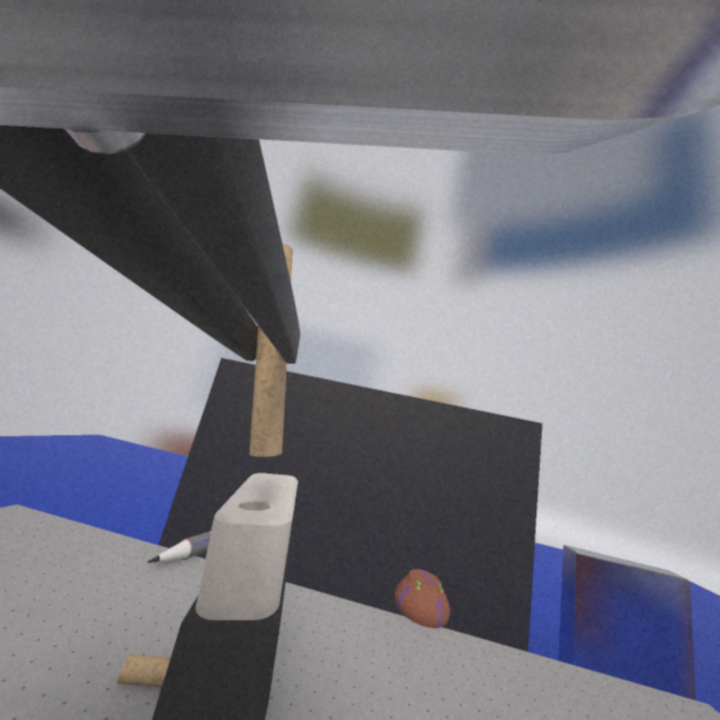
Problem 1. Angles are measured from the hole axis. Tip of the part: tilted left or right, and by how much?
Right by 7°
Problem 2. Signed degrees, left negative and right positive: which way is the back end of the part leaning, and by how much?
-7°
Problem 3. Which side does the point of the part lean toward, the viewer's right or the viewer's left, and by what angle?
The viewer's right, 7°
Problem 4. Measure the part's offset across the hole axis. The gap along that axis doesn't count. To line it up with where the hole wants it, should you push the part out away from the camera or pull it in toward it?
Push out
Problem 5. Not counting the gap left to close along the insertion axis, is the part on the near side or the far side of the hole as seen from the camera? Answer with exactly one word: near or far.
near
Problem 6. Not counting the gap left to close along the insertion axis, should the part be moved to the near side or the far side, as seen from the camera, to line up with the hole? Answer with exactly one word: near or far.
far
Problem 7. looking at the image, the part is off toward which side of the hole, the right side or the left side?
the right side
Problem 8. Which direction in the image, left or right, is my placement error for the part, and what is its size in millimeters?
Right, 0.7 mm
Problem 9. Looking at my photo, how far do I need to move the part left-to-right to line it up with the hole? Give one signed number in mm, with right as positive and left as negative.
-0.7 mm
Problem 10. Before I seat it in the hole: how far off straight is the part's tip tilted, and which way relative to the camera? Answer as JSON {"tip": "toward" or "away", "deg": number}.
{"tip": "away", "deg": 4}
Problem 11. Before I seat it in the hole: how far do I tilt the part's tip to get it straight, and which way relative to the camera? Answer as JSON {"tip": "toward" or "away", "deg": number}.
{"tip": "toward", "deg": 4}
